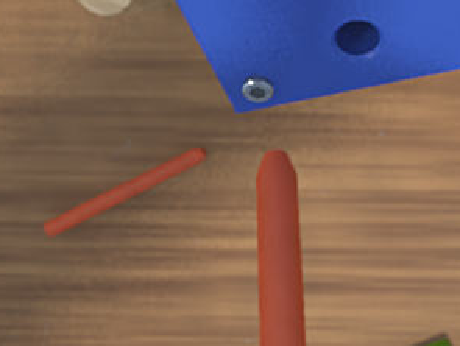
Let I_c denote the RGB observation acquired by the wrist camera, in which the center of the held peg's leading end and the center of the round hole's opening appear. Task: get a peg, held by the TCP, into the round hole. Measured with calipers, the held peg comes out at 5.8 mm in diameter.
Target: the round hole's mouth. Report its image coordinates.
[358, 41]

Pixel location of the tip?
[275, 155]

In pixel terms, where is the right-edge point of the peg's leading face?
[287, 154]

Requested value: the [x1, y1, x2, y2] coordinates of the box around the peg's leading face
[264, 149, 287, 160]

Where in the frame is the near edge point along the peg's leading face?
[275, 149]

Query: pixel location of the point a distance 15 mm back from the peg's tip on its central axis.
[279, 253]

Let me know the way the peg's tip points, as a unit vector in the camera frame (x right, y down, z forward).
[-0.12, -0.90, 0.43]

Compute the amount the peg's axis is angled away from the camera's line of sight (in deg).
62°

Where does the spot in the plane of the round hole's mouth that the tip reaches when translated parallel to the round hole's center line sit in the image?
[277, 86]

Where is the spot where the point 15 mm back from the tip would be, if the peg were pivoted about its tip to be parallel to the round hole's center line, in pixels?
[274, 241]

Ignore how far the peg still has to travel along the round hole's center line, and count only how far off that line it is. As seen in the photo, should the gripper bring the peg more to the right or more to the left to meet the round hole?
It should bring it more to the right.

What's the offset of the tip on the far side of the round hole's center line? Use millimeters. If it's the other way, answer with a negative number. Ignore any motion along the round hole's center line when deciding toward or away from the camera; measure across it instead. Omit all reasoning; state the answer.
+9.1

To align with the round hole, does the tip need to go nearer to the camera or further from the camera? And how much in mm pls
Nearer, 9.1 mm

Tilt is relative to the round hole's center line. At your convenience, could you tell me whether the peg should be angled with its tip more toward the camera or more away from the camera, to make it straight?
Away
